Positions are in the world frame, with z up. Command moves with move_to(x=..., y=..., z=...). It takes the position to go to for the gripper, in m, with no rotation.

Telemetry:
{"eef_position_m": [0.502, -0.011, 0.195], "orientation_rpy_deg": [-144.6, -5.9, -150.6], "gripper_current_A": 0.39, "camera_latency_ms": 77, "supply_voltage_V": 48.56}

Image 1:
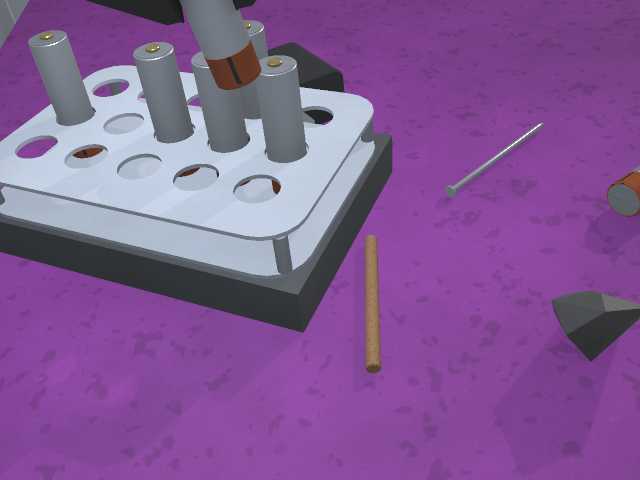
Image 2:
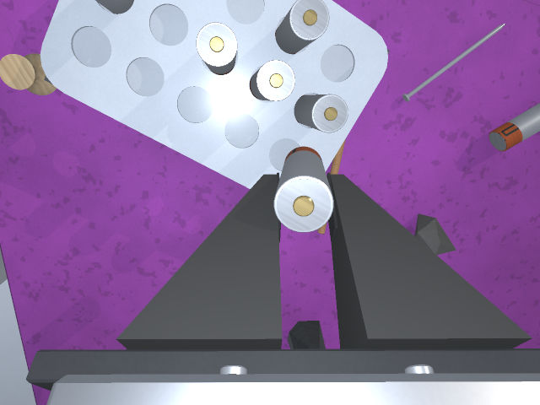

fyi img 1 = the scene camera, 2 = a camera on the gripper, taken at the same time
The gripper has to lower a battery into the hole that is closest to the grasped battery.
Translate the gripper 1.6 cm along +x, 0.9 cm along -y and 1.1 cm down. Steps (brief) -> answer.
Now at [0.502, -0.011, 0.195]
Move by [0.016, -0.009, -0.011]
x: 0.502 + 0.016 = 0.518
y: -0.011 - 0.009 = -0.020
z: 0.195 - 0.011 = 0.184
Answer: move_to(x=0.518, y=-0.020, z=0.184)
